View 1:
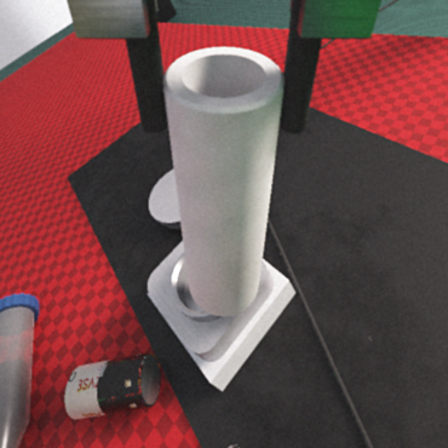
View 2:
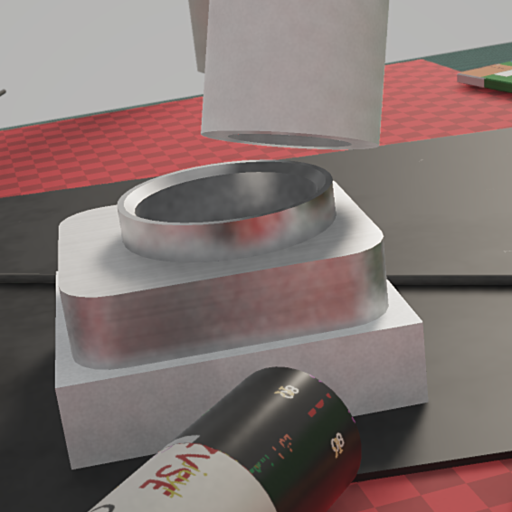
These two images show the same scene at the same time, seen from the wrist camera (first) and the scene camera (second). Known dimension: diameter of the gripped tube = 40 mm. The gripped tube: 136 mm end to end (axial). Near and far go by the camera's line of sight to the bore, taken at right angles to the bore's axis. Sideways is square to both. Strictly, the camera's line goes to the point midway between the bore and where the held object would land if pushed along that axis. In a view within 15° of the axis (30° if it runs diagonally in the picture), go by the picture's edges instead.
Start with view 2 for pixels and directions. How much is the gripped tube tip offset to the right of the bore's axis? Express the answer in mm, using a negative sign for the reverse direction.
15.7
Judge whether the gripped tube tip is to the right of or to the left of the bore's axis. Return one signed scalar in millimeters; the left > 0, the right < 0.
-15.7
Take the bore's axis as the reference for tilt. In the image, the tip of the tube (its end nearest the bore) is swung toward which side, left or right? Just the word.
left
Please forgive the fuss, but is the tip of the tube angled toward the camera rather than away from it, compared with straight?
Yes
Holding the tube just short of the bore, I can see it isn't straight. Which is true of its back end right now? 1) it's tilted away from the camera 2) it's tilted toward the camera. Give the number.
1
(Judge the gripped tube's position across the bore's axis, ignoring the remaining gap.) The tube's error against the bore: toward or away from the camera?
Away
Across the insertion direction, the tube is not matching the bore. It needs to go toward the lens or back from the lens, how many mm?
Toward the lens, 7.6 mm.
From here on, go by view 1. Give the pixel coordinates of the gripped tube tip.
x=223, y=278
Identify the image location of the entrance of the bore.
x=204, y=274
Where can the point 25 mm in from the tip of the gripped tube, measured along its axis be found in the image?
x=223, y=254
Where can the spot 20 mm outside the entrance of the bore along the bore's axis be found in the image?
x=191, y=258
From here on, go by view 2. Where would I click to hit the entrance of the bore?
x=224, y=189
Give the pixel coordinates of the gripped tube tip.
x=289, y=140
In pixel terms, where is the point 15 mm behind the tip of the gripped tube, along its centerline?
x=294, y=73
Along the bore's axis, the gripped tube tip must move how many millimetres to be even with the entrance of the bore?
7.3 mm
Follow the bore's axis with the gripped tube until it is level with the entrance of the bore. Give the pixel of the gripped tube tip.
x=293, y=172
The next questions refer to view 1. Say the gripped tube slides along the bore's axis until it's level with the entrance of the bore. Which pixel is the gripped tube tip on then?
x=228, y=284
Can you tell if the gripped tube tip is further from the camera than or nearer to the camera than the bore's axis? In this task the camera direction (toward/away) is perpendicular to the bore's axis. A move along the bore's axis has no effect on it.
Nearer
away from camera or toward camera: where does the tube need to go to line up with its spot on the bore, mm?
away from camera, 16.2 mm
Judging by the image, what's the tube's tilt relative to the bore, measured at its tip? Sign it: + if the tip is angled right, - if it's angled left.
-17°
